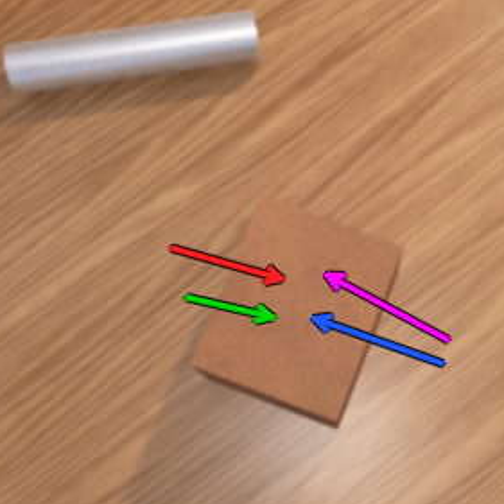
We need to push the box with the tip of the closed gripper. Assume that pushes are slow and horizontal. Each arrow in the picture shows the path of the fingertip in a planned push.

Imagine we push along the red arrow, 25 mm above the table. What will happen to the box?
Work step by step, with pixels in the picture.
The push goes from [172, 248] to [281, 278].
In the picture, it goes mostly right.
The center of mass is at [301, 316].
The push's line passes above the center of mass.
Pushing right, above the center of mass, turns it clockwise.
Answer: It slides, and turns clockwise by about 15° (seen from above).
